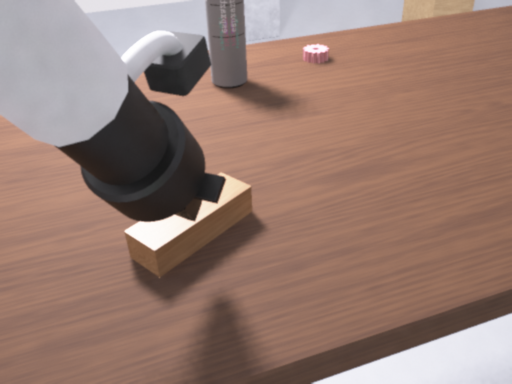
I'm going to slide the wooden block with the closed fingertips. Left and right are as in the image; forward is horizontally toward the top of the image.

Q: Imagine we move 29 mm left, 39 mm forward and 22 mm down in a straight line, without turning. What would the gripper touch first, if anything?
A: The wooden block
